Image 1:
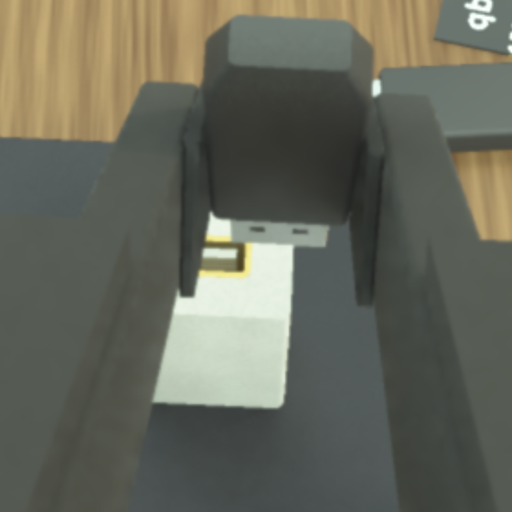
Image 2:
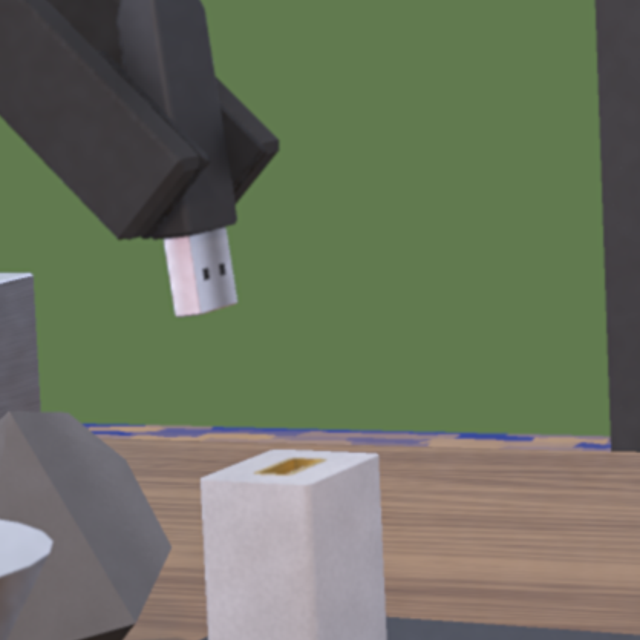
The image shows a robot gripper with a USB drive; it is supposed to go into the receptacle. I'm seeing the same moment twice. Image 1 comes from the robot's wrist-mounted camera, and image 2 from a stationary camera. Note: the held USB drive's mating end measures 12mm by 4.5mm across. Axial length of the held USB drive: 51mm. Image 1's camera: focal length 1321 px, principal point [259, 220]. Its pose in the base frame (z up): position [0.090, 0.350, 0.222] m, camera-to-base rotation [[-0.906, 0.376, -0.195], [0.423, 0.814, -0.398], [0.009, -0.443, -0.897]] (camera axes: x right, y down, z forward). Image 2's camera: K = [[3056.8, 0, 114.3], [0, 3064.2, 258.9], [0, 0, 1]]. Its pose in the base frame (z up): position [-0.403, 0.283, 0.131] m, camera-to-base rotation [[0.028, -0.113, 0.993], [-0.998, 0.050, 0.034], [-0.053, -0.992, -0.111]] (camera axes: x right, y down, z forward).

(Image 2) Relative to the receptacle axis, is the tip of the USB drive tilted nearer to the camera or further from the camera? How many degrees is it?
Nearer, 3 degrees

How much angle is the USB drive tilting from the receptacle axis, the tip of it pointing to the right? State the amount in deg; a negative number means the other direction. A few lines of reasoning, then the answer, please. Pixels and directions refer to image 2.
Tip at [207, 310]
30 mm back along its center line: [176, 113]
If it were straight, that would be at [197, 112]
The difference has a component of 20.9 px to the left
At about 6.65 px/mm, that's 20.9 / 6.65 = 3.1 mm
Its back end leans asin(3.1 / 30) = 6° that way, so its tip points to the right
So: 6

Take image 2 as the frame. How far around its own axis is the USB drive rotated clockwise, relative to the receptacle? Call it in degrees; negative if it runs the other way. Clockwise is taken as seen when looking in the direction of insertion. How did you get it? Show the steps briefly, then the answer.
Across its tip, its midline runs from [194, 311] to [220, 309]
Matched to the receptacle, that would run from [194, 312] to [220, 309]
So it's rolled about 0°
So: 0

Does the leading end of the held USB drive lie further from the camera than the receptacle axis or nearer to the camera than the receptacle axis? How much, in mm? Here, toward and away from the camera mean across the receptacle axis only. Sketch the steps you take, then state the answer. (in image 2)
Image 2: tip at [207, 310], receptacle at [290, 466]
Image 1: tip at [278, 228], receptacle at [203, 255]
Let g be the gap along the axis, d the offset away from image 2's camera, and s the offset to the right in image 2
s ≈ -11.6 mm
In image 2 it looks 24.0 mm out along the axis: 0.98 g + 0.18 d = 24.0
In image 1 it looks 9.8 mm across the axis (right is positive): -0.94 d - 0.34 s = 9.8
Solving: g = 25.6 mm, d = -6.2 mm
So: Nearer, 6.2 mm

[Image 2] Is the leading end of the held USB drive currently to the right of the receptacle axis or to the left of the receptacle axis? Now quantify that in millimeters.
Left, 11.6 mm

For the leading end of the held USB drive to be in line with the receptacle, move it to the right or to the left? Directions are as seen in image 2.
Right

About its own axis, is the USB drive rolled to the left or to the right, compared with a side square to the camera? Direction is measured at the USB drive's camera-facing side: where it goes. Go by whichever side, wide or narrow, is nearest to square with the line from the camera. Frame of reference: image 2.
Left

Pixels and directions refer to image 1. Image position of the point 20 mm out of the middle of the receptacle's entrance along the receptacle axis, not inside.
[198, 192]

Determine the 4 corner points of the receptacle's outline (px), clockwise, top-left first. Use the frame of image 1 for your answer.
[162, 238], [246, 242], [244, 273], [159, 269]

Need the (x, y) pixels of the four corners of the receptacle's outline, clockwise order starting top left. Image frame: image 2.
[258, 473], [293, 458], [322, 459], [287, 474]

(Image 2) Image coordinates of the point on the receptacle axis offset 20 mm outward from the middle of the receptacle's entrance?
[284, 337]

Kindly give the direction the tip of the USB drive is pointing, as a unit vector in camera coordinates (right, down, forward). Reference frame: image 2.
[0.16, 0.99, 0.06]

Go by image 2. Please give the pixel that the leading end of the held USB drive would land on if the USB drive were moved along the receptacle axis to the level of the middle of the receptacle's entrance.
[215, 477]

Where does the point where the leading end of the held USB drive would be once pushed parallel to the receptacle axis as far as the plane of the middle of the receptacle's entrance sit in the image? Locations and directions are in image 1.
[274, 306]
